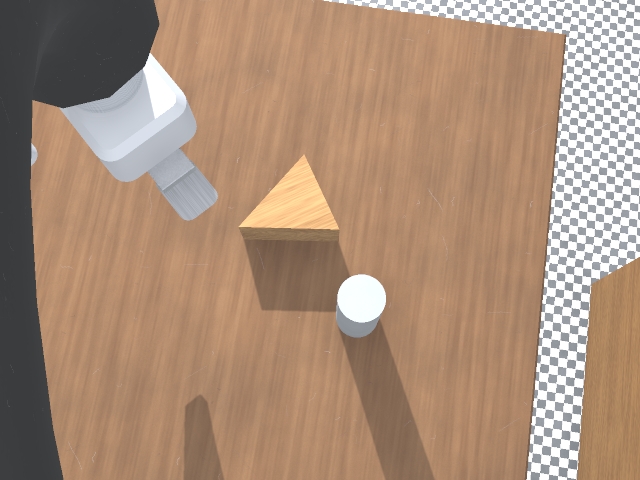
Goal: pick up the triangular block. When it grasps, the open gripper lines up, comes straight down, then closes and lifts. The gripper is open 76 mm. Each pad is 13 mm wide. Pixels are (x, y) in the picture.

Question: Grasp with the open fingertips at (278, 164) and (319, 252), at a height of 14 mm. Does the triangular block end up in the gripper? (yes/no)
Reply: yes
